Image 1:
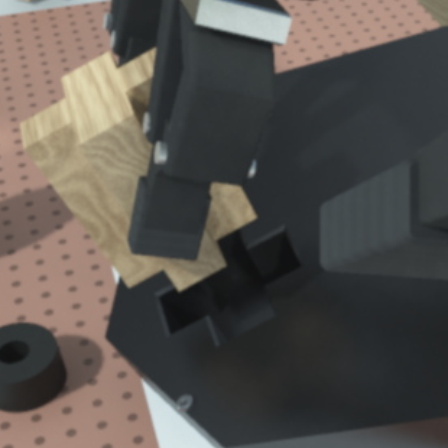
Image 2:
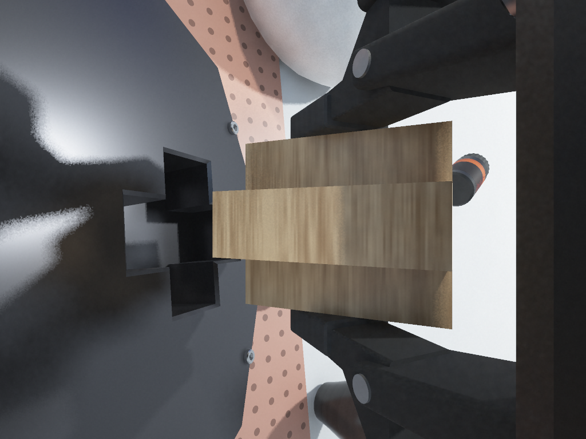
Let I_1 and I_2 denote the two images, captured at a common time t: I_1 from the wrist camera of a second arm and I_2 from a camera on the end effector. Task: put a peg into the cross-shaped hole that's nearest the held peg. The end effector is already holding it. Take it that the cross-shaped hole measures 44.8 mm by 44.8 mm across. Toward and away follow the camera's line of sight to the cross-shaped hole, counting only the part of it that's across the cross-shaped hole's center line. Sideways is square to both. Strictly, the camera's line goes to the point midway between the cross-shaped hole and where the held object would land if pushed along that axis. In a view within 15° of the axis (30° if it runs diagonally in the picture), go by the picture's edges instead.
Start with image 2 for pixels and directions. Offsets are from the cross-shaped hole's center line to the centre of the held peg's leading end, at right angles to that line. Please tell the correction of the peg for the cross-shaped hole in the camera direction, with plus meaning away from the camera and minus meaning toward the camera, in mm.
-3.1 mm

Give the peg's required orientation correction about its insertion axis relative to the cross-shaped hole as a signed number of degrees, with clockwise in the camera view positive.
2°

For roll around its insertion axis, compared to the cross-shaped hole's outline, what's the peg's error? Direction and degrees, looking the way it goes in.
Counterclockwise 2°

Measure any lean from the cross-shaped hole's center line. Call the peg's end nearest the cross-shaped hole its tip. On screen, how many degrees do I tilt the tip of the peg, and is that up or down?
6°, down
